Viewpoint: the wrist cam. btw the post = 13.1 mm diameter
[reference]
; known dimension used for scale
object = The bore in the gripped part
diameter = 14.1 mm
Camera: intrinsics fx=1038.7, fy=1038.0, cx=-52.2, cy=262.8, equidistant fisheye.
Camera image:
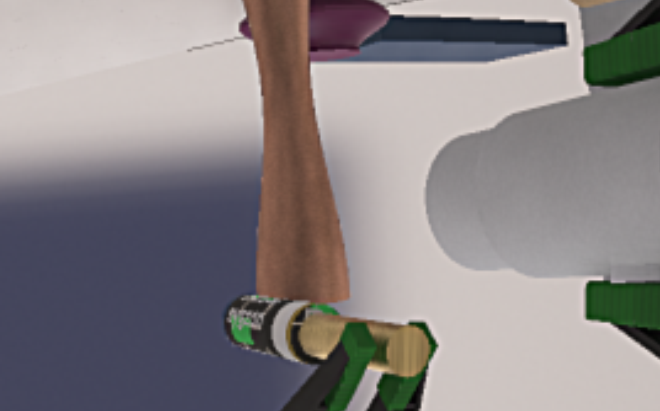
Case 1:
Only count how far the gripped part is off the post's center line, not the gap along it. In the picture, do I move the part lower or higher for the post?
Move it lower in the picture.
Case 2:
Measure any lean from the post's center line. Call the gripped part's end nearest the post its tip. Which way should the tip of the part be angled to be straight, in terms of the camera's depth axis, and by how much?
Away from the camera, 2°
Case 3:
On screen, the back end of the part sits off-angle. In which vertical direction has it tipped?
Up
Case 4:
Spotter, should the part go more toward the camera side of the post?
No
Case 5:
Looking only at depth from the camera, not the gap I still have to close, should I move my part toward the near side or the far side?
Toward the far side.
